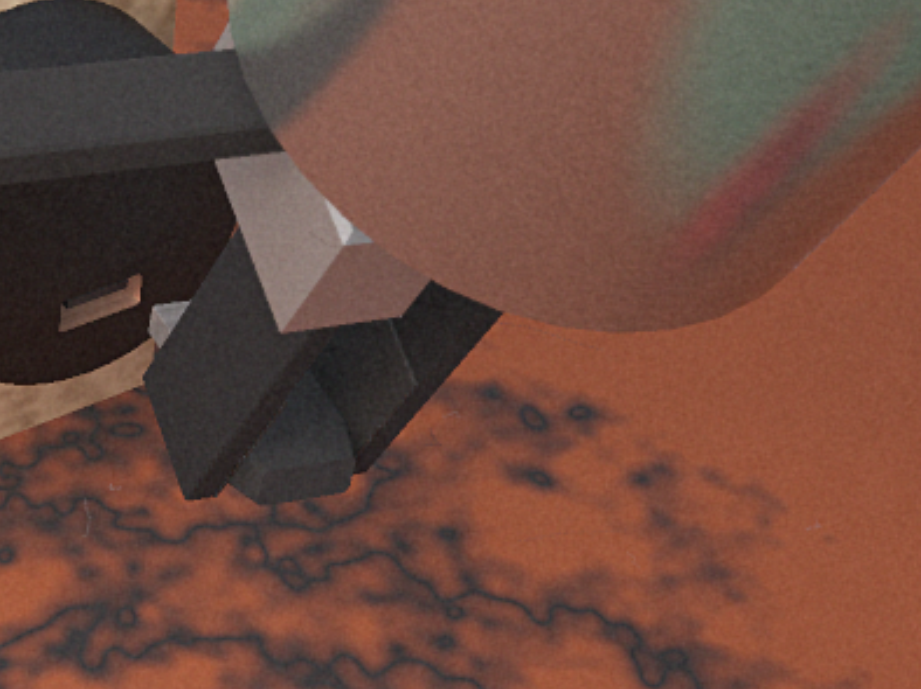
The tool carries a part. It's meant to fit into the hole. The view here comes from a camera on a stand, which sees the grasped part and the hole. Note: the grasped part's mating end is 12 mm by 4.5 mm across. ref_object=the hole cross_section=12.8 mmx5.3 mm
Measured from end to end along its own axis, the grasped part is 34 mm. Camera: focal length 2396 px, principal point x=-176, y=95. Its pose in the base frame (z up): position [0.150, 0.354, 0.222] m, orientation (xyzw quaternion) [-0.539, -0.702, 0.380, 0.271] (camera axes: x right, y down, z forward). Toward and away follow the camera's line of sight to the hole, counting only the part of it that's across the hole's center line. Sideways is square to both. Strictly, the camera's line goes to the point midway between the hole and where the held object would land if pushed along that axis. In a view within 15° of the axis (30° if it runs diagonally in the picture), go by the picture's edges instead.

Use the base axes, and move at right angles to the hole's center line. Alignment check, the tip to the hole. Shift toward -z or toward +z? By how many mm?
-z, 0.5 mm

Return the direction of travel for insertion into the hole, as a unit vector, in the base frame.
[-0.73, -0.68, 0.00]

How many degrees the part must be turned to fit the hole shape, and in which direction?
6° counterclockwise

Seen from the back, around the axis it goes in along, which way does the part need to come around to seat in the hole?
Counterclockwise

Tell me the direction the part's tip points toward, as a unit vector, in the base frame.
[-0.84, -0.54, 0.00]

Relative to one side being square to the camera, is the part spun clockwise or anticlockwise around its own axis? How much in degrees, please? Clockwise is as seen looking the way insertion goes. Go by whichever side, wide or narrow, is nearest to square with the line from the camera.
clockwise, 35°
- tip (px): x=190, y=312
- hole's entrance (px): x=100, y=302
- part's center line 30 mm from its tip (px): x=291, y=459
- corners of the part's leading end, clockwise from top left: x=152, y=304, x=234, y=293, x=228, y=320, x=147, y=331
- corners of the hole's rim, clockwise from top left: x=60, y=302, x=141, y=273, x=139, y=303, x=59, y=332
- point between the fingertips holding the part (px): x=253, y=424
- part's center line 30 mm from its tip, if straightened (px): x=328, y=447
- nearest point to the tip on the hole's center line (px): x=133, y=336
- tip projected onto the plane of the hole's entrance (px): x=157, y=279
